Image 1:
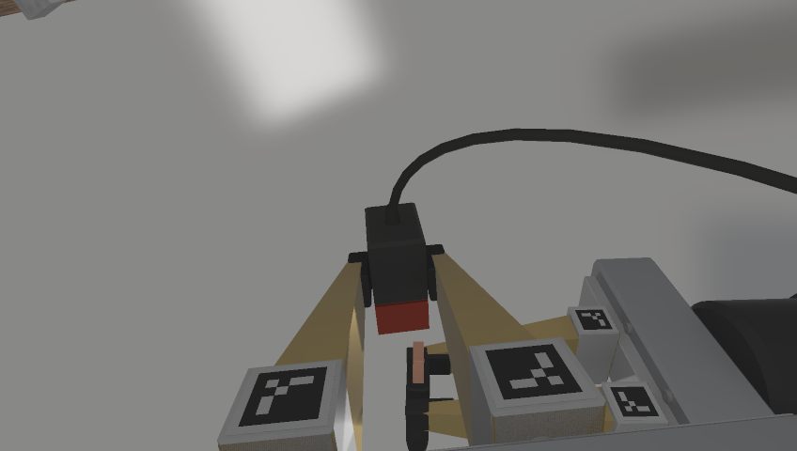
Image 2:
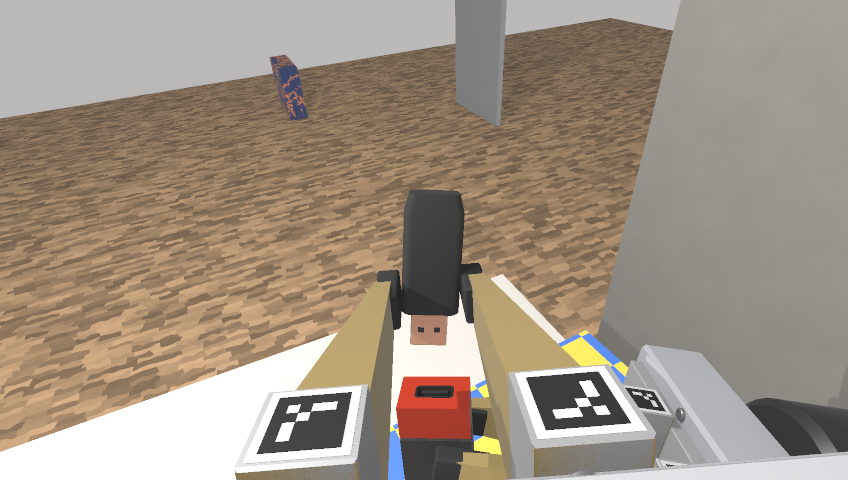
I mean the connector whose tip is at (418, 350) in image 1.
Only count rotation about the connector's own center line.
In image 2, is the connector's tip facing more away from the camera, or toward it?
Away

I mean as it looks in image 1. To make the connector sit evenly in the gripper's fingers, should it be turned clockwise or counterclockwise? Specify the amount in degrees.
Counterclockwise, 1 degree
